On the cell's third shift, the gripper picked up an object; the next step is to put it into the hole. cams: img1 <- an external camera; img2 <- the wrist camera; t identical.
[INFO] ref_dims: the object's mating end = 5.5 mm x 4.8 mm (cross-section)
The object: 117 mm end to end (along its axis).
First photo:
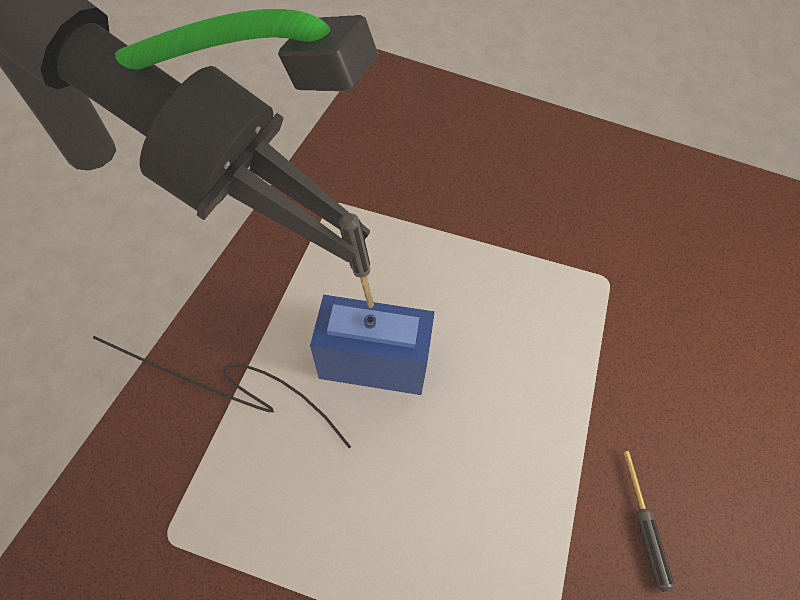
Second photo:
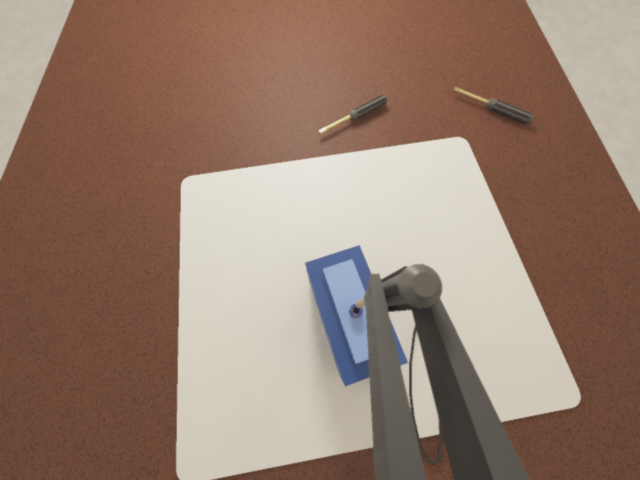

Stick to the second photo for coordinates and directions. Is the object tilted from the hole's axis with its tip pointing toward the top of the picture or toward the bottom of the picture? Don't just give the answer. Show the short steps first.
Tip at (358, 304)
50 mm back along its center line: (374, 299)
If it were straight, that would be at (369, 289)
The difference has a component of 9.5 px toward the bottom of the picture
At about 1.9 px/mm, that's 9.5 / 1.9 = 5.0 mm
Its back end leans asin(5.0 / 50) = 6° that way, so its tip points toward the top of the picture
Answer: up
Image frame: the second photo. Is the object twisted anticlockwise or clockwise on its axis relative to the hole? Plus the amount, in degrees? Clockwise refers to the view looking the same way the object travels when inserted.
Hard to tell from this view: somewhere between 27 degrees clockwise and 6 degrees anticlockwise. I'd look again from closer, or from another side.
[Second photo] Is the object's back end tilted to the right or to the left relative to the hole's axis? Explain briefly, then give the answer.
Tip at (358, 304)
50 mm back along its center line: (374, 299)
If it were straight, that would be at (369, 289)
The difference has a component of 4.6 px to the right
At about 1.9 px/mm, that's 4.6 / 1.9 = 2.4 mm
Its back end leans asin(2.4 / 50) = 3° that way, so its tip points to the left
Answer: right
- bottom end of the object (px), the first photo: (370, 305)
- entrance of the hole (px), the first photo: (370, 319)
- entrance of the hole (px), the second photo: (356, 310)
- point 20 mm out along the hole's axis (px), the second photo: (359, 306)
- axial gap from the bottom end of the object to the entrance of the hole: 24.6 mm
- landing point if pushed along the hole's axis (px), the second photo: (355, 309)
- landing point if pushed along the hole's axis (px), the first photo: (371, 319)
